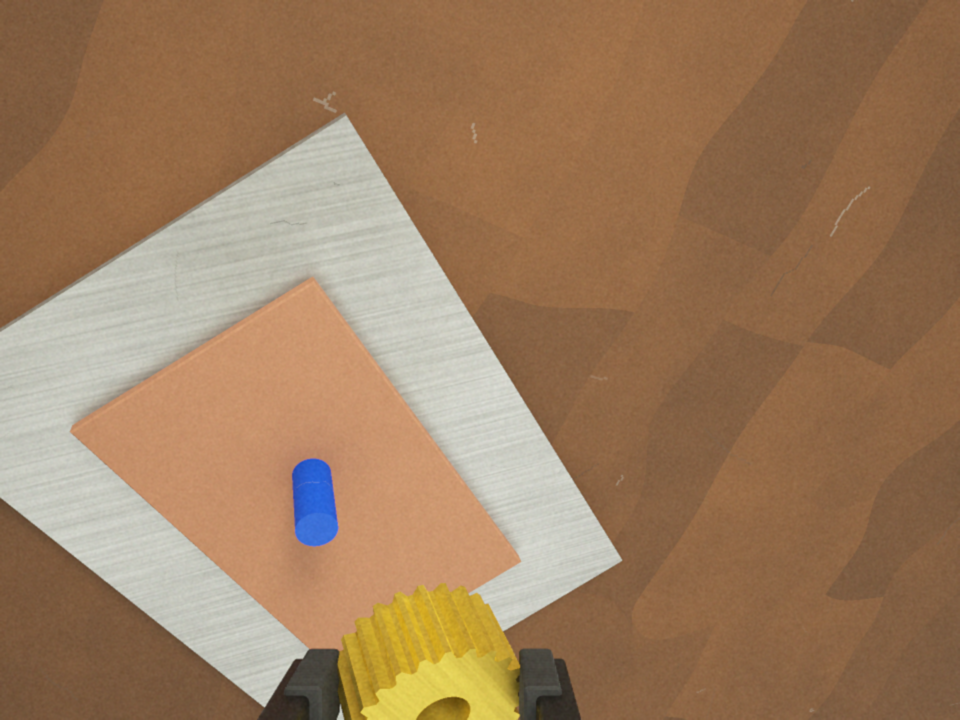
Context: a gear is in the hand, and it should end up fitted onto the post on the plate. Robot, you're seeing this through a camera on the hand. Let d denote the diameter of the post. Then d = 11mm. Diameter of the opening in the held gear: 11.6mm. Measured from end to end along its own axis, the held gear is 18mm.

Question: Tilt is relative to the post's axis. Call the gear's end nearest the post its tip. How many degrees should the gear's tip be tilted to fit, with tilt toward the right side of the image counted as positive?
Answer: 6°
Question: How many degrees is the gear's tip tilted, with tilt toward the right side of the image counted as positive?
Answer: -6°
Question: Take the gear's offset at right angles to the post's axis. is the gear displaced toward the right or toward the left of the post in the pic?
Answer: toward the right
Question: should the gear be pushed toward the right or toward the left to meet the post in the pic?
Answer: toward the left
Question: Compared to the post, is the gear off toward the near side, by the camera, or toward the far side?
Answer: Toward the near side, 0.9 mm.
